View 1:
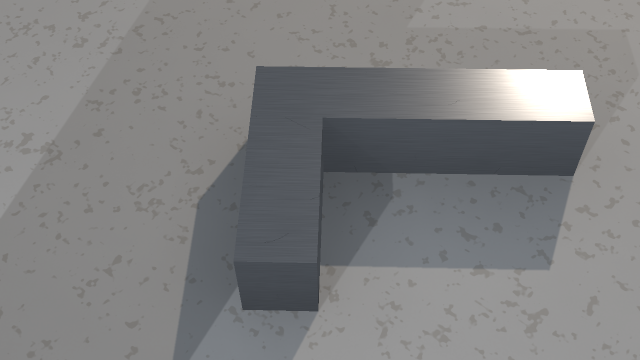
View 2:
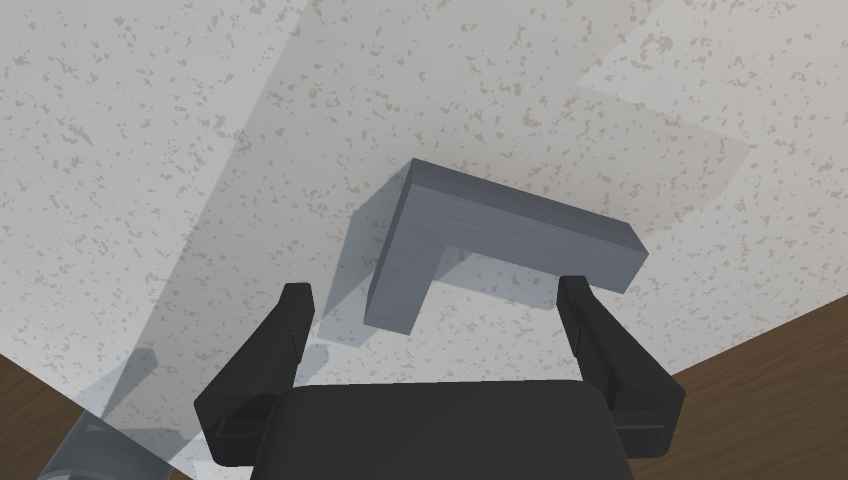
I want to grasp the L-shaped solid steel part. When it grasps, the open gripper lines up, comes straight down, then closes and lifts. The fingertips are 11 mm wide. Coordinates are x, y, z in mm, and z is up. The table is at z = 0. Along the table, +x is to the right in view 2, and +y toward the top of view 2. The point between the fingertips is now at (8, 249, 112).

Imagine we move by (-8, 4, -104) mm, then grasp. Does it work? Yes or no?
No

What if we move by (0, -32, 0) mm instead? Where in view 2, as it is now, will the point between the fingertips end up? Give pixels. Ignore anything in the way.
(433, 358)

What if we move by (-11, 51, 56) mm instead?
(395, 260)

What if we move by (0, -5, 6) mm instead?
(434, 316)

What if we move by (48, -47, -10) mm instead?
(544, 368)
